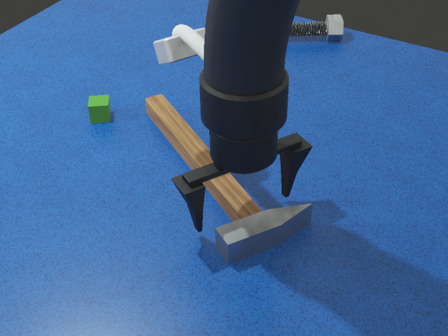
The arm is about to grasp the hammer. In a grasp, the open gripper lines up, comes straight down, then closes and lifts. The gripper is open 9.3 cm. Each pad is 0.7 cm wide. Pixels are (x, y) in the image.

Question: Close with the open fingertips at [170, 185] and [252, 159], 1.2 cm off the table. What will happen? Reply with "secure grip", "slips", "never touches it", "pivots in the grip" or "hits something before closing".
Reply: pivots in the grip
